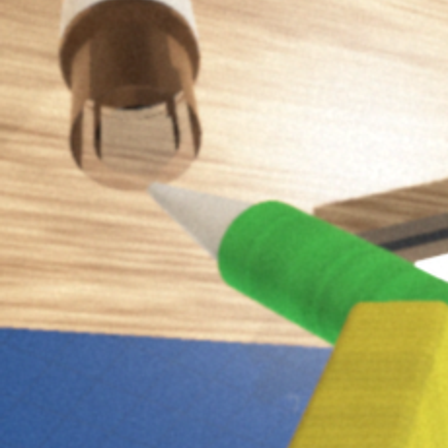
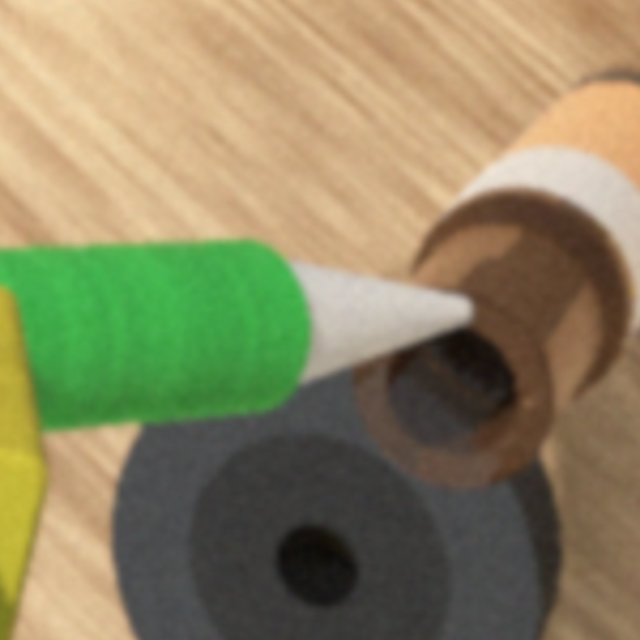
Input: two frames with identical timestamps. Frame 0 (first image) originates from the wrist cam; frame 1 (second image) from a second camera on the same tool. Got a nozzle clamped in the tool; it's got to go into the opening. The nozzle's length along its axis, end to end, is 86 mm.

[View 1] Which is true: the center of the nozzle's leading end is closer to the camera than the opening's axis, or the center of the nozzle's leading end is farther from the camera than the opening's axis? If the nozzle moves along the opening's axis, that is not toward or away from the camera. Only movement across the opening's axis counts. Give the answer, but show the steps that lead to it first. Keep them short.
View 1: tip at (153, 189), opening at (137, 140)
View 2: tip at (461, 309), opening at (451, 389)
Let g be the gap along the axis, d the offset away from view 1's camera, and s the offset to the right in view 1
s ≈ 1.5 mm
In view 1 it looks 6.8 mm out along the axis: 0.43 g + 0.9 d - 0.01 s = 6.8
In view 2 it looks -5.3 mm out along the axis: 0.34 g - 0.92 d + 0.2 s = -5.3
Solving: g = 1.8 mm, d = 6.7 mm
So: farther
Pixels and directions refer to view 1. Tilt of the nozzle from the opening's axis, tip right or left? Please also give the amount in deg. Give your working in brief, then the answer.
Tip at (153, 189)
30 mm back along its center line: (294, 263)
If it were straight, that would be at (165, 313)
The difference has a component of 134.6 px right
At about 9.43 px/mm, that's 134.6 / 9.43 = 14.3 mm
Its back end leans asin(14.3 / 30) = 28° that way, so its tip points left
So: left, 28 deg
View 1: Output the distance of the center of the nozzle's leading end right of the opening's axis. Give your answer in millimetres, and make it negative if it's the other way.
+1.5
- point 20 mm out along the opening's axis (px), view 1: (142, 212)
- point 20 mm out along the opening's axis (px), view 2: (392, 467)
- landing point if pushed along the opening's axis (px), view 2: (466, 304)
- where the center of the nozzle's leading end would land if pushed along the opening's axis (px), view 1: (153, 183)
